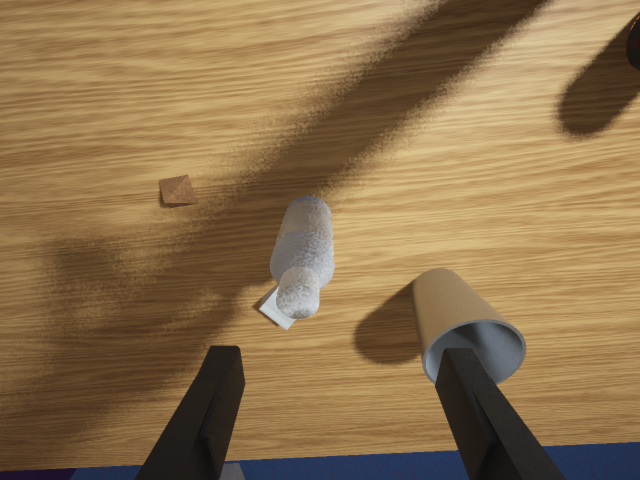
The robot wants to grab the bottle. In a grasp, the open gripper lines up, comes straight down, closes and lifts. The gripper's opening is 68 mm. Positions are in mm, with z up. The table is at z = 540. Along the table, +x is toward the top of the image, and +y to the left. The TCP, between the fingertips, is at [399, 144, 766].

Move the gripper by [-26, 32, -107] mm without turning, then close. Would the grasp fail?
No.

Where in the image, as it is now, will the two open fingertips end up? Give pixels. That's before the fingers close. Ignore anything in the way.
[239, 268] and [335, 269]

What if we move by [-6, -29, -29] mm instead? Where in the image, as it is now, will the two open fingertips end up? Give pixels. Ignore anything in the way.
[324, 322] and [479, 324]

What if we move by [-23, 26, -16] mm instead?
[197, 373] and [355, 375]

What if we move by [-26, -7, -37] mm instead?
[280, 341] and [418, 343]

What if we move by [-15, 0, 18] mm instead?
[235, 445] and [449, 449]

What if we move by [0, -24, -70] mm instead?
[316, 264] and [439, 265]

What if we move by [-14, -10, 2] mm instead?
[272, 397] and [460, 400]

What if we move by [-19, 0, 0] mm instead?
[248, 401] and [429, 403]

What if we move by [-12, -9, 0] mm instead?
[272, 390] and [458, 392]
